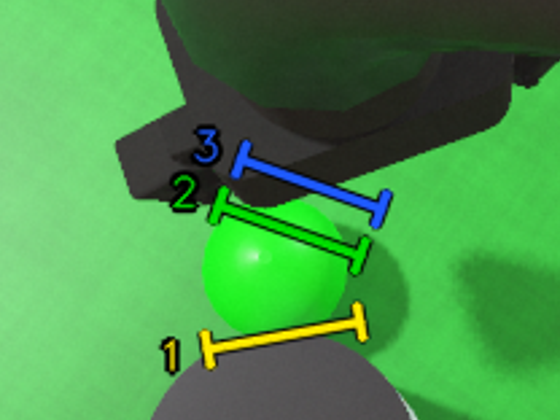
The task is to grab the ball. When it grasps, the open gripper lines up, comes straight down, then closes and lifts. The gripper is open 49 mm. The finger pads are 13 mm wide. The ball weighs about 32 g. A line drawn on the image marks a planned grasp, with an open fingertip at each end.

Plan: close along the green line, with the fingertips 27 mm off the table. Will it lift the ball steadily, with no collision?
Yes.
